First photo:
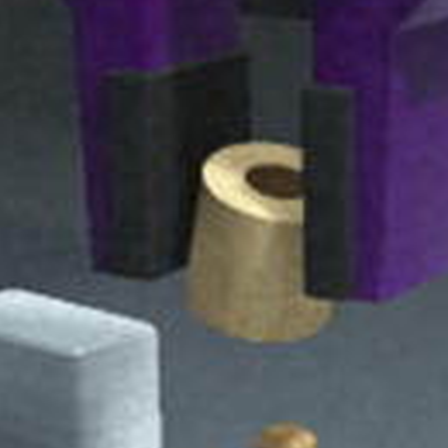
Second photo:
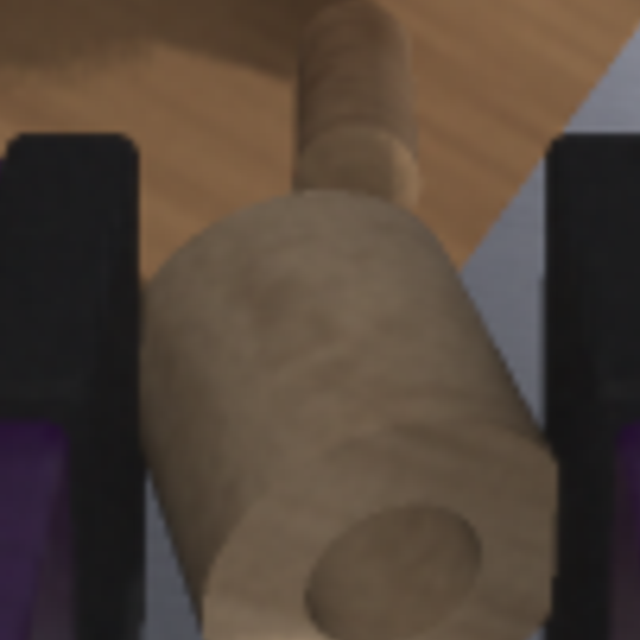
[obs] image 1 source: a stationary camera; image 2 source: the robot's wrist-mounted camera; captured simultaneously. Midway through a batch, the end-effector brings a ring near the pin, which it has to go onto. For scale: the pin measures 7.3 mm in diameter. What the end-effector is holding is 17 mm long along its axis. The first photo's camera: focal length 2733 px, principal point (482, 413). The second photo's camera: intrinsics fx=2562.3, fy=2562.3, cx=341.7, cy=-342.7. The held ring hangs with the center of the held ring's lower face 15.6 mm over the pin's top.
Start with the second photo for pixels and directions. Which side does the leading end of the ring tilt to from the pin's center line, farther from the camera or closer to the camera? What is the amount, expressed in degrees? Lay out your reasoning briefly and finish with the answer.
Leading end at (289, 332)
10 mm back along its center line: (348, 470)
If it were straight, that would be at (285, 444)
The difference has a component of 32.8 px farther from the camera
At about 18.9 px/mm, that's 32.8 / 18.9 = 1.7 mm
Its tail end leans asin(1.7 / 10) = 10° that way, so its leading end points closer to the camera
=> Closer, 10 deg
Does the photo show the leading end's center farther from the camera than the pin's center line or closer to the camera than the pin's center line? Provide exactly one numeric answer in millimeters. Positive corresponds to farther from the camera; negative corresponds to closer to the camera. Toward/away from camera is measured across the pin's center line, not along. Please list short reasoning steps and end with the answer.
The second photo: leading end at (289, 332), pin at (356, 196)
The first photo: leading end at (257, 302), pin at (284, 429)
Let g be the gap along the axis, d the offset away from the second photo's camera, and s the offset to the right in the second photo
s ≈ -3.5 mm
In the second photo it looks 6.6 mm out along the axis: 0.46 g + 0.89 d + 0.02 s = 6.6
In the first photo it looks 15.4 mm out along the axis: 0.95 g - 0.27 d - 0.15 s = 15.4
Solving: g = 15.5 mm, d = -0.5 mm
=> -0.5
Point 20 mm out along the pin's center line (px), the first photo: (280, 270)
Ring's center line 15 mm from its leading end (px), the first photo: (276, 195)
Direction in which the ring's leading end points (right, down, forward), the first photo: [-0.19, 0.81, 0.55]
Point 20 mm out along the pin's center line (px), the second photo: (359, 388)
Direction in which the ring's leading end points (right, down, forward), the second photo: [-0.29, -0.42, 0.86]
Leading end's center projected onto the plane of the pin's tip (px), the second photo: (294, 188)
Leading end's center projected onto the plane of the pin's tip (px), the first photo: (261, 424)
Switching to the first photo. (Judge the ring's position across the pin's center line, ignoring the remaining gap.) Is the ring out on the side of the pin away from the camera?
Yes
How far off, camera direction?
2.1 mm too far from the camera.
